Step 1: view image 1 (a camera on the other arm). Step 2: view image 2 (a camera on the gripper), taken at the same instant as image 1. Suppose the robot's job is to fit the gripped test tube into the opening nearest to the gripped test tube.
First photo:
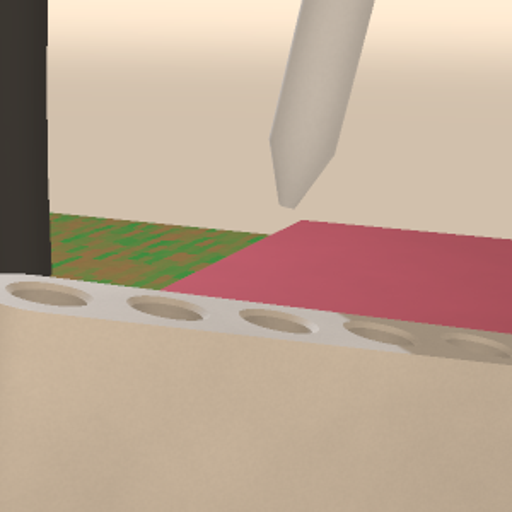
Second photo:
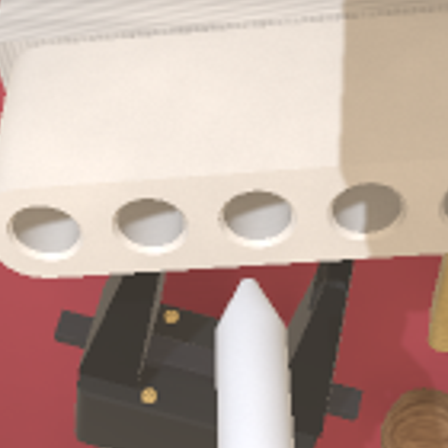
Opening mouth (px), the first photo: (278, 320)
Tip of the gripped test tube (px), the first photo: (286, 206)
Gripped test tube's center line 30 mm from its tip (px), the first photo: (324, 56)
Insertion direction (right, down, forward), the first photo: [-0.18, 0.94, 0.30]
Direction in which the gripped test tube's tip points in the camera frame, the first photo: [-0.23, 0.92, 0.31]
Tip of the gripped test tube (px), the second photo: (248, 283)
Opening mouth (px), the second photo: (257, 220)
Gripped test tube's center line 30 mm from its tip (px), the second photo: (254, 410)
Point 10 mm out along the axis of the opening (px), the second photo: (257, 254)
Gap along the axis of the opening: 22.8 mm
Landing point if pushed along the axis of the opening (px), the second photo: (249, 202)
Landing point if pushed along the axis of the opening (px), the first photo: (265, 312)
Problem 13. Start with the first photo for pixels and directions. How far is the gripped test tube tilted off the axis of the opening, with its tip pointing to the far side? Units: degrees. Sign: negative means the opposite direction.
1
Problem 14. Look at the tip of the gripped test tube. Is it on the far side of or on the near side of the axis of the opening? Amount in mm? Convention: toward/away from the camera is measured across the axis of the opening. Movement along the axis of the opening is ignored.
Far side, 4.6 mm
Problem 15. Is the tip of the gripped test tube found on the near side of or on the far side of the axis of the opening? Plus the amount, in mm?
Far side, 4.6 mm
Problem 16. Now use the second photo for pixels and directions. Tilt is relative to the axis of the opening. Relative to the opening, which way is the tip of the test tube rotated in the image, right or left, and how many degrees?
Left, 2 degrees
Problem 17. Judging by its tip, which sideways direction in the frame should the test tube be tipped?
Right
